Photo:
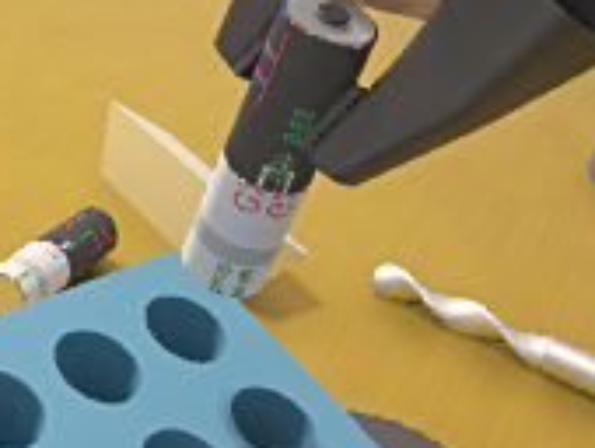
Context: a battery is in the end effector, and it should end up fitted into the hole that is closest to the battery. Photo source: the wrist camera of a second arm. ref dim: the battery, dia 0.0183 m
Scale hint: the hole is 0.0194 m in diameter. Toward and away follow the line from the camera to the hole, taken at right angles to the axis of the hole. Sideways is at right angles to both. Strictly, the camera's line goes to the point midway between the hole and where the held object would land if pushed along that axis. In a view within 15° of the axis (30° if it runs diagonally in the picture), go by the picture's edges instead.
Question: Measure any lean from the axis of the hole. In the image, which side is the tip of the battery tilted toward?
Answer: Right
